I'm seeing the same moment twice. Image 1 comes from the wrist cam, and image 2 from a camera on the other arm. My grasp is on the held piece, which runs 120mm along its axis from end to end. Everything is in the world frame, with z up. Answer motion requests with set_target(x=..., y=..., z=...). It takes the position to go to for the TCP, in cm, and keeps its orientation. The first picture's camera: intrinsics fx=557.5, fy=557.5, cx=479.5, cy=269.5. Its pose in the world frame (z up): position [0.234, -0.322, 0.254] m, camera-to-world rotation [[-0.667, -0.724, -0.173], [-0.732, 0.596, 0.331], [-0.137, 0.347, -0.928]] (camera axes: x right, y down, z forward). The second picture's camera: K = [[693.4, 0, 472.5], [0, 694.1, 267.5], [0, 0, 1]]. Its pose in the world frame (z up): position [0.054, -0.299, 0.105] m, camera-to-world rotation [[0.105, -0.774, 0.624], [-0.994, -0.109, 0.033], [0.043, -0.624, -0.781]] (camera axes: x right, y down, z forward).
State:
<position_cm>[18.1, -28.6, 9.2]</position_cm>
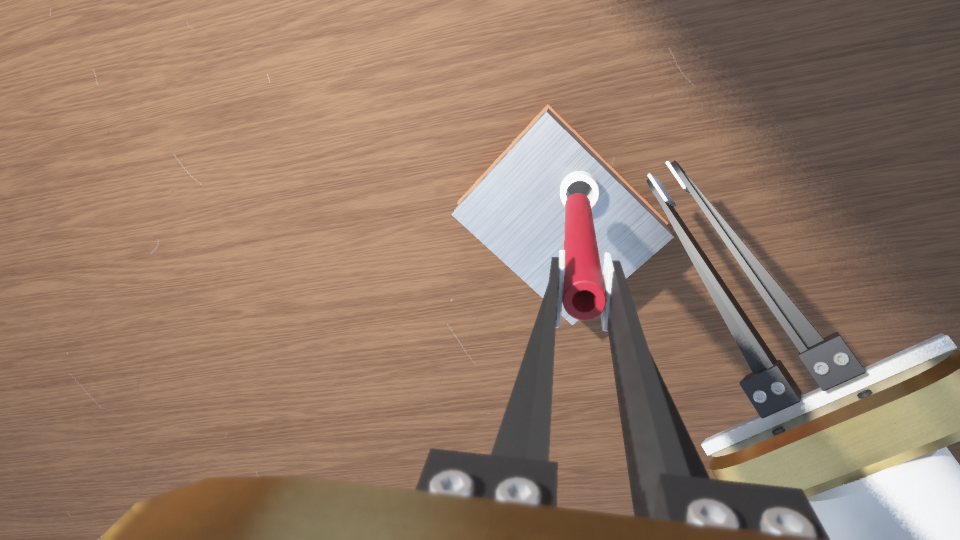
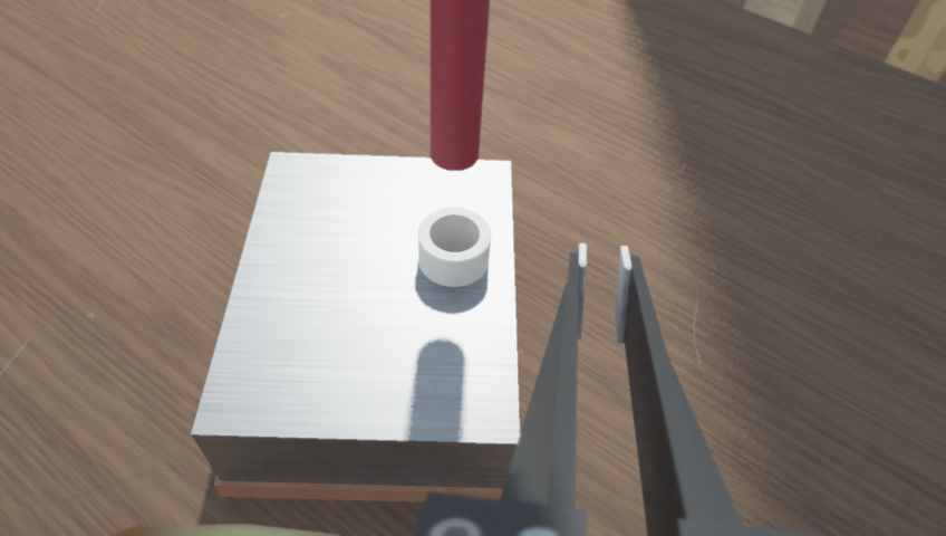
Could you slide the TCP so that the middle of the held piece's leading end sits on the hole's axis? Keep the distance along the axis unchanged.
set_target(x=18.0, y=-28.7, z=9.2)
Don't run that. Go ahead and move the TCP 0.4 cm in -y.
set_target(x=18.1, y=-29.0, z=9.2)
